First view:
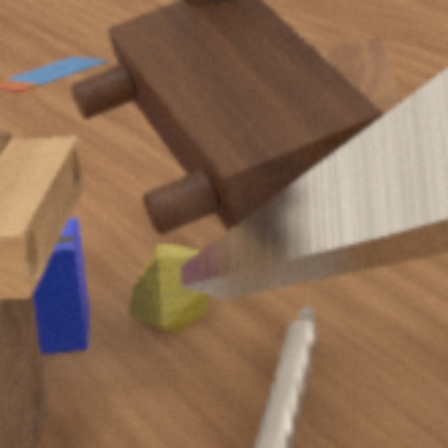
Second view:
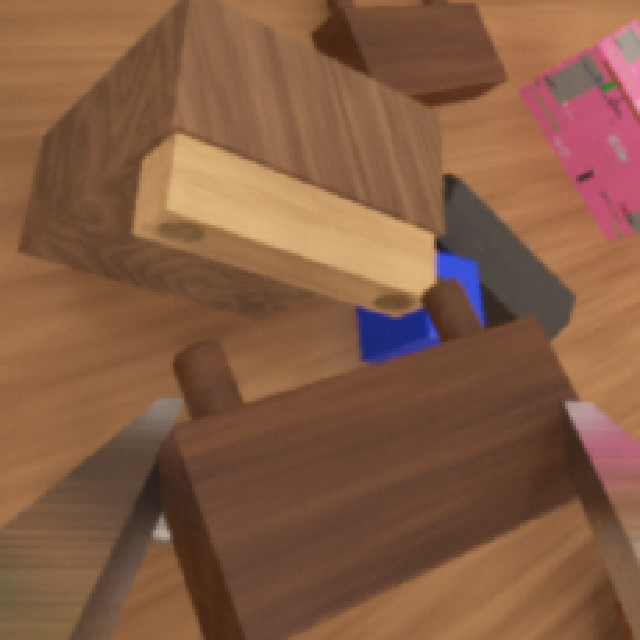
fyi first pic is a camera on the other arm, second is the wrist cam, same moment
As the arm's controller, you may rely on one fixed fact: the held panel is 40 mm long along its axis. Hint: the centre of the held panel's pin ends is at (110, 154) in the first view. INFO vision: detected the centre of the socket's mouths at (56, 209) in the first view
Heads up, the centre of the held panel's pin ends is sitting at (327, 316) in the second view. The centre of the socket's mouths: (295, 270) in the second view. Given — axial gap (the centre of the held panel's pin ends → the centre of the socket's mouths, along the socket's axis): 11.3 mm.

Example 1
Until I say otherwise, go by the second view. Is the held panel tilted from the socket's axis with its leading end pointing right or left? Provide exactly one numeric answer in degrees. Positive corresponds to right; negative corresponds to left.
-25
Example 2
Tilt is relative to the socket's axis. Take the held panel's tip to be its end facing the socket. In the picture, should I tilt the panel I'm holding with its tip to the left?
No
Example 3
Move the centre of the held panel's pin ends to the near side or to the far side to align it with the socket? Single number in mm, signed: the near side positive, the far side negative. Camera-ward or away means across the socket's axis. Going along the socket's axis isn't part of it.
-8.2
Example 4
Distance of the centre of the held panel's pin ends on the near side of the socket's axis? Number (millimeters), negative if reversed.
+8.2
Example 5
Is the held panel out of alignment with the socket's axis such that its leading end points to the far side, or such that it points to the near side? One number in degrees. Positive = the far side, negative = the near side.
-2
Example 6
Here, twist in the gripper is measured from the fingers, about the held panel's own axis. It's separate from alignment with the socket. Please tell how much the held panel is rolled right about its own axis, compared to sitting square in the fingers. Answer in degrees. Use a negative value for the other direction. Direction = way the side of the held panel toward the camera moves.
+26
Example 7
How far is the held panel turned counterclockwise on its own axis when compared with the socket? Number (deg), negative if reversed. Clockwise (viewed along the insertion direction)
+15
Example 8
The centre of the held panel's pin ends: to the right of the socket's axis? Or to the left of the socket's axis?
Right
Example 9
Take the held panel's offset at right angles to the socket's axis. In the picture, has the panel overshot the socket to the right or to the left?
It has overshot to the right.
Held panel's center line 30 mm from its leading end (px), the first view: (263, 93)
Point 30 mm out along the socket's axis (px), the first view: (220, 199)
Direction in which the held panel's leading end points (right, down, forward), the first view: [-0.92, 0.37, -0.13]
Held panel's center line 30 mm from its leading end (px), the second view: (407, 499)
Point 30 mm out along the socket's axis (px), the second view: (286, 447)
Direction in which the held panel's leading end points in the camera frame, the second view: [-0.40, -0.83, 0.38]
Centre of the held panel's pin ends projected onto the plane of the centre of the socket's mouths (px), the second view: (329, 251)
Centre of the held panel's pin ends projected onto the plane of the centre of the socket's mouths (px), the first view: (49, 158)
